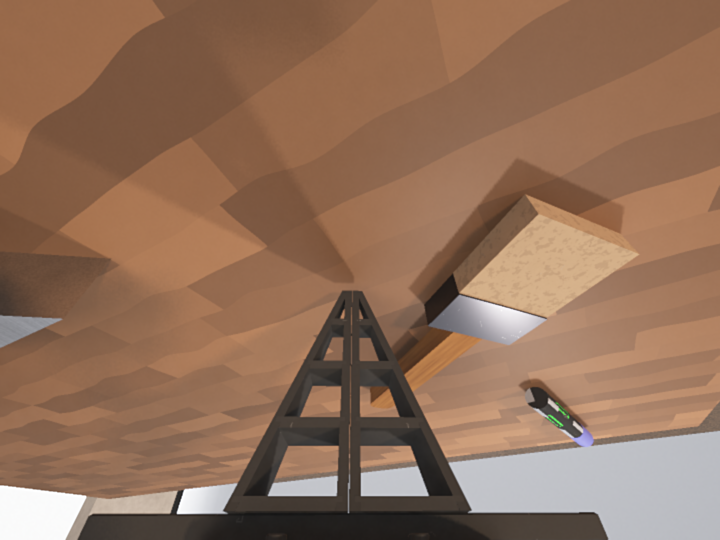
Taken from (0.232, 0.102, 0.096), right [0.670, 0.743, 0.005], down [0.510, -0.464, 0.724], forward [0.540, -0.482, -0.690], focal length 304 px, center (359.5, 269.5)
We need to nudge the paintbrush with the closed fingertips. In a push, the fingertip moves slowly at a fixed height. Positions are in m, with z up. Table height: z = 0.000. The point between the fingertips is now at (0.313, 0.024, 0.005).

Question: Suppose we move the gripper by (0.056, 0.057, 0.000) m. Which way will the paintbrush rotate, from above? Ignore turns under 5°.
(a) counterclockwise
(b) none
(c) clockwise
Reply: c

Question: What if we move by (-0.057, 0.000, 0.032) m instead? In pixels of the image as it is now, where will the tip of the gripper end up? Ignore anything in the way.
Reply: (220, 288)

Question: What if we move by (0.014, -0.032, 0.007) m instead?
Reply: (326, 342)

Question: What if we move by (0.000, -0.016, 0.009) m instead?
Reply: (327, 322)
